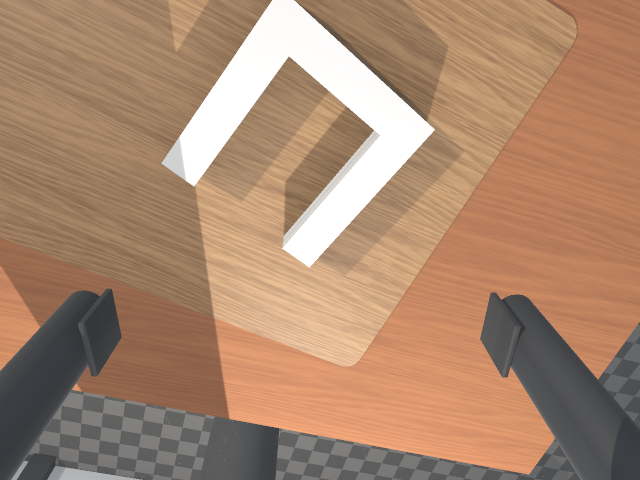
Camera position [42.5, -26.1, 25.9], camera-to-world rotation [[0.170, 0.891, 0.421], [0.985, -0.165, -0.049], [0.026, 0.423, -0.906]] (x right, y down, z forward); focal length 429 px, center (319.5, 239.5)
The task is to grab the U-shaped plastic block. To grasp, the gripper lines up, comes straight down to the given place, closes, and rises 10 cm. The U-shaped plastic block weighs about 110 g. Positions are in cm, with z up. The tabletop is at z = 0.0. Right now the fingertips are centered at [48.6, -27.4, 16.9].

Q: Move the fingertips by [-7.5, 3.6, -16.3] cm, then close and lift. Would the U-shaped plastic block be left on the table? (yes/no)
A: yes

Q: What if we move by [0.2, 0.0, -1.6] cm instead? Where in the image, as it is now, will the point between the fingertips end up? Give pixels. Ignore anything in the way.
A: [305, 286]

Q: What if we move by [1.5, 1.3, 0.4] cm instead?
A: [366, 365]

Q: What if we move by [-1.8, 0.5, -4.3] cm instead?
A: [308, 190]

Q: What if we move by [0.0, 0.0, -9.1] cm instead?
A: [305, 194]

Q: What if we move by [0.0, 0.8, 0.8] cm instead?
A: [337, 329]

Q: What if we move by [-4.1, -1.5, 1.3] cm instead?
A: [185, 188]

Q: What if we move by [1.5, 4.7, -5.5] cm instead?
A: [436, 242]
